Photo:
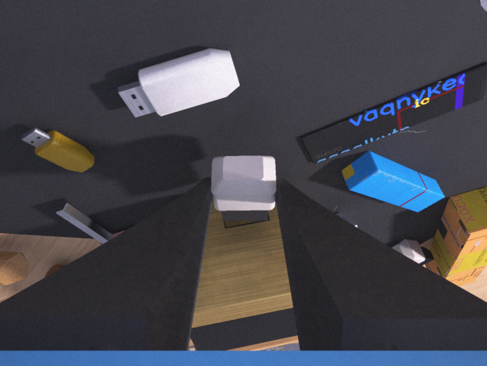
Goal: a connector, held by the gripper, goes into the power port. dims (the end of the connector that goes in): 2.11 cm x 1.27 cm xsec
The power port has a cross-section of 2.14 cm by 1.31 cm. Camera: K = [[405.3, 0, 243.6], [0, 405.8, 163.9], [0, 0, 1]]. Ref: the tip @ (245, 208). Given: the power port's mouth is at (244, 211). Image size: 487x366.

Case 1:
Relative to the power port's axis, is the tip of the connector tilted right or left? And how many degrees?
1 deg right
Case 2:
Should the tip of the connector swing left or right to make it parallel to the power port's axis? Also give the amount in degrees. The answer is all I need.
1 deg left
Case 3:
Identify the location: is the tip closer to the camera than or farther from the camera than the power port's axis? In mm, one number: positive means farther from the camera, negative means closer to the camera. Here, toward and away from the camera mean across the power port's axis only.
-4.0
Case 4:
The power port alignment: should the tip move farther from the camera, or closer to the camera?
farther
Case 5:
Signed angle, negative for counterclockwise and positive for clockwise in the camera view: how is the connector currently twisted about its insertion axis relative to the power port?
11°
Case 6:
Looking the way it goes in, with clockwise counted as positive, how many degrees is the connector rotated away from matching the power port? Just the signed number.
+11
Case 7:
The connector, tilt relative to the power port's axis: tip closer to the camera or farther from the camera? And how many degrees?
5 deg farther
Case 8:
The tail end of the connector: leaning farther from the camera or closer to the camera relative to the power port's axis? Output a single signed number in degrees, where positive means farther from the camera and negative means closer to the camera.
-5
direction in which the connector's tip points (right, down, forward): [0.02, 0.51, 0.86]
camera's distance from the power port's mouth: 20.7 cm
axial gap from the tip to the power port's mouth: 10.7 mm
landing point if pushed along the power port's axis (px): (245, 218)
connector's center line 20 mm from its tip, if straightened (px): (244, 186)
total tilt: 5 deg
